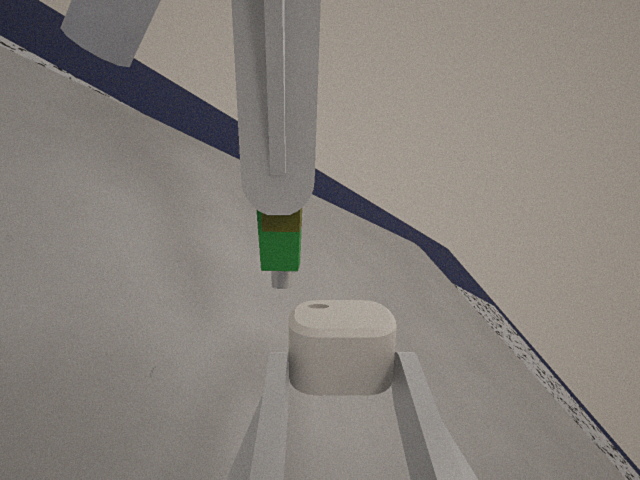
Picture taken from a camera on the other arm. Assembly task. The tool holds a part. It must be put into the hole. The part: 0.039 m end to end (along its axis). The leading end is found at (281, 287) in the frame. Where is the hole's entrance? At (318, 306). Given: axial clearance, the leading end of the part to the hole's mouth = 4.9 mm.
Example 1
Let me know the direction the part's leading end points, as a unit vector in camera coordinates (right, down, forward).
[-0.01, 0.96, 0.28]
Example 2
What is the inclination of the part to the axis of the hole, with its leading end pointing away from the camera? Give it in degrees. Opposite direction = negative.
0.0
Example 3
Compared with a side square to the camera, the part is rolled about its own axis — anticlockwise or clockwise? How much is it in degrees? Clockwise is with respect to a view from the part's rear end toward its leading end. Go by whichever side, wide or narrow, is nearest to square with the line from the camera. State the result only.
7.7° clockwise
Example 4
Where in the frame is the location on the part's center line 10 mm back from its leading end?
(280, 247)
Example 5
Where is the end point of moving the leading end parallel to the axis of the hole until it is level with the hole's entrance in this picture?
(281, 306)
